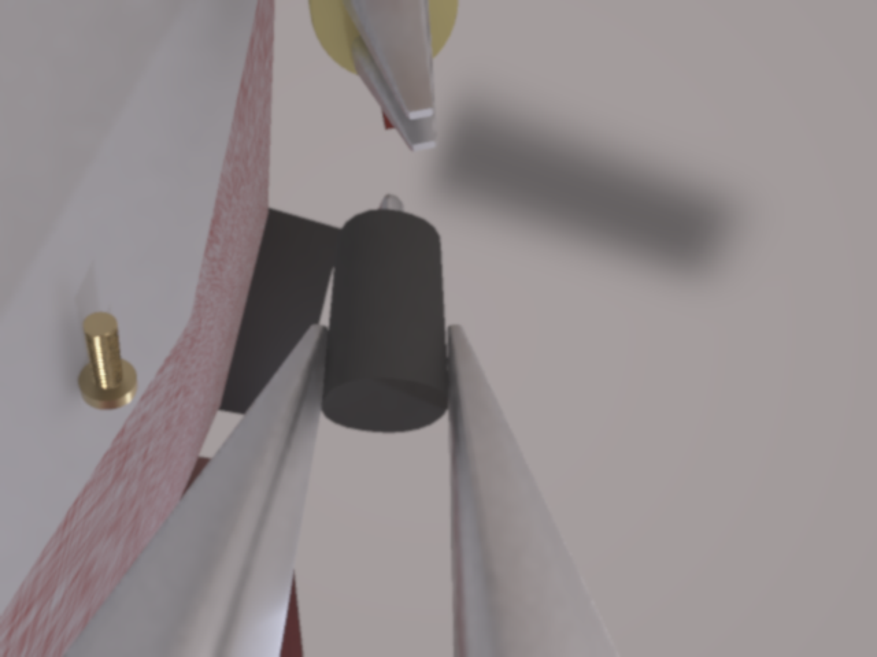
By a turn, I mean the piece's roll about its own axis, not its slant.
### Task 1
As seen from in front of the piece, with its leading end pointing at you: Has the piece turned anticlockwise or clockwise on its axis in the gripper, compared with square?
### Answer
anticlockwise

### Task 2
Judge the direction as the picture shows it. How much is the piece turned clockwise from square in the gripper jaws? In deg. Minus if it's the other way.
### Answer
22
